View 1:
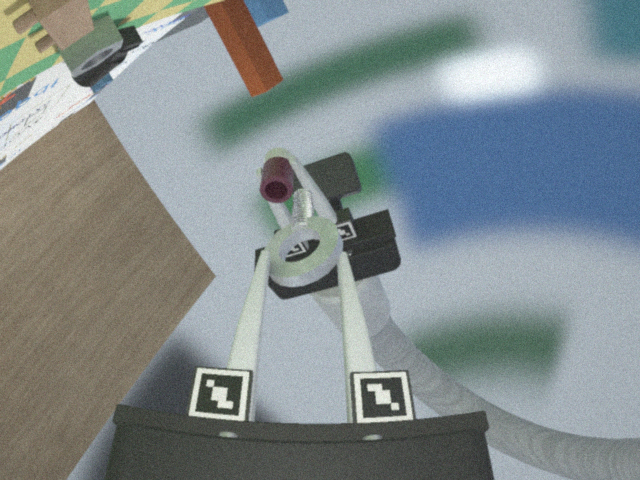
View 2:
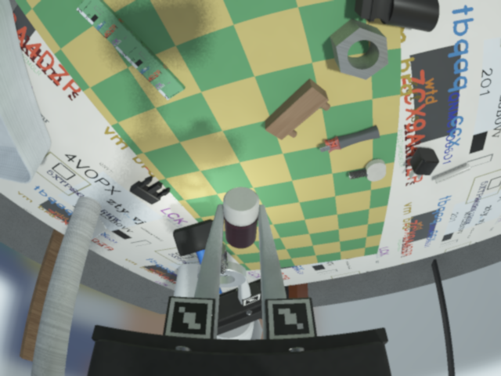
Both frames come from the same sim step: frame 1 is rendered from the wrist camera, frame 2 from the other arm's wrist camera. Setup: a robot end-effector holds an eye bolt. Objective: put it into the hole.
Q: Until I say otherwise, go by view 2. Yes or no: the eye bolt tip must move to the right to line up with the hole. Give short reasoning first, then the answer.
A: Tip at (217, 248), hole at (240, 235)
Gap along the axis ≈ 6.4 mm
Pushed straight in, it lands at (216, 242)
Its miss has a component of 24.6 px to the left
Scale that way ≈ 1.88 px/mm
Offset = 24.6 / 1.88 = 13.1 mm
Answer: Yes

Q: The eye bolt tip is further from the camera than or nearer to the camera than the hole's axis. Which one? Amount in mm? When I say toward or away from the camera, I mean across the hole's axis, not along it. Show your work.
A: Tip at (217, 248), hole at (240, 235)
Gap along the axis ≈ 6.4 mm
Pushed straight in, it lands at (216, 242)
Its miss has a component of 5.1 px nearer to the camera
Scale that way ≈ 1.57 px/mm
Offset = 5.1 / 1.57 = 3.2 mm
Answer: 3.2 mm nearer

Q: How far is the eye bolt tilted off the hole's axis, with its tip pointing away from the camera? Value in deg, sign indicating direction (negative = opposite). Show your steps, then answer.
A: Tip at (217, 248)
50 mm back along its center line: (222, 282)
If it were straight, that would be at (222, 284)
The difference has a component of 2.3 px further from the camera
At about 1.28 px/mm, that's 2.3 / 1.28 = 1.8 mm
Its tail end leans asin(1.8 / 50) = 2° that way, so its tip points nearer to the camera
Answer: -2
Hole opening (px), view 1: (276, 190)
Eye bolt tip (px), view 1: (303, 196)
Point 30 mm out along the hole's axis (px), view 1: (272, 231)
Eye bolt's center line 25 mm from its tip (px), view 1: (302, 230)
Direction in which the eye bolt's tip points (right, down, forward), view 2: [0.00, -0.66, -0.75]
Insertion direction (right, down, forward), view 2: [0.01, -0.69, -0.72]
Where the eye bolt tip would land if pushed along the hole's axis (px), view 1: (303, 188)

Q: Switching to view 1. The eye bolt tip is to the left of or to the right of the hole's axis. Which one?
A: Right

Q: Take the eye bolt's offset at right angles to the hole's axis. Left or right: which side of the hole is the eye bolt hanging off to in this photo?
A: right

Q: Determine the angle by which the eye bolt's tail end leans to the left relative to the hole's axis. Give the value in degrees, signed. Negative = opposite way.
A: 1
